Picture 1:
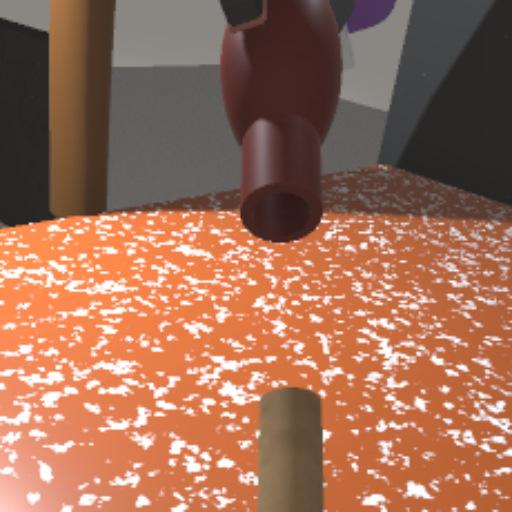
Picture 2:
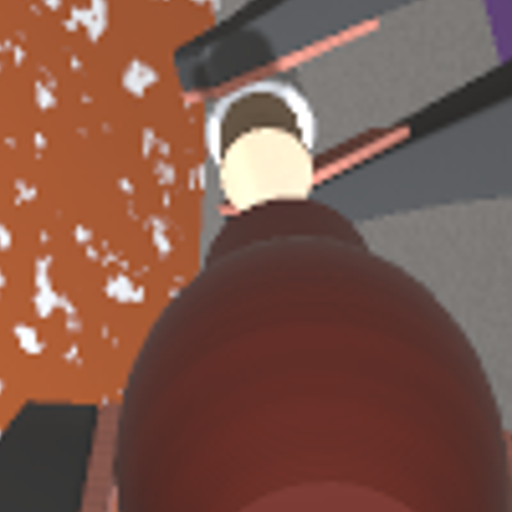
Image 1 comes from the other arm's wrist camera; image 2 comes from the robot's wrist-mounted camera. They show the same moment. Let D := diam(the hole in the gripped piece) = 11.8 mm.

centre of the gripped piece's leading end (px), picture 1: [281, 215]
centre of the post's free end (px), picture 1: [290, 403]
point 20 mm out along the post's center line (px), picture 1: [290, 309]
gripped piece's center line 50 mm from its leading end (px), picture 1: [280, 48]
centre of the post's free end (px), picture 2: [266, 174]
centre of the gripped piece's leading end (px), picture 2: [288, 280]
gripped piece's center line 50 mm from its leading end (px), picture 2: [310, 476]
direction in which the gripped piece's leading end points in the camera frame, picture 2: [0.04, -0.28, 0.96]
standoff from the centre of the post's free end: 42.8 mm
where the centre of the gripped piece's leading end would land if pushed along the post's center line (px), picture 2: [272, 186]
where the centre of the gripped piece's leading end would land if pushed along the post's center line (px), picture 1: [280, 402]
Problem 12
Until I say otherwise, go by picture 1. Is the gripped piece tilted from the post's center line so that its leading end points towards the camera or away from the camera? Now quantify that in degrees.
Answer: towards, 0.8°
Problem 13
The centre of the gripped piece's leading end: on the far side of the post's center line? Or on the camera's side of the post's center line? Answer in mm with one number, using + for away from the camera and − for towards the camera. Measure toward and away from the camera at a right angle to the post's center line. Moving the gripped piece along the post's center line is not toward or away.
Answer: -0.3
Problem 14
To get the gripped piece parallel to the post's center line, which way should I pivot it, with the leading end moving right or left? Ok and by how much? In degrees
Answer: left, 0.3°
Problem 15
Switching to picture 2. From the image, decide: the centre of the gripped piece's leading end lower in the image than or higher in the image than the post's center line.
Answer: lower
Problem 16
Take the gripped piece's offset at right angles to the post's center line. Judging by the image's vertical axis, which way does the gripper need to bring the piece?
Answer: Up
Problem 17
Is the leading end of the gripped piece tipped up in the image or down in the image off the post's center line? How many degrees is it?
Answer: up, 0.5°
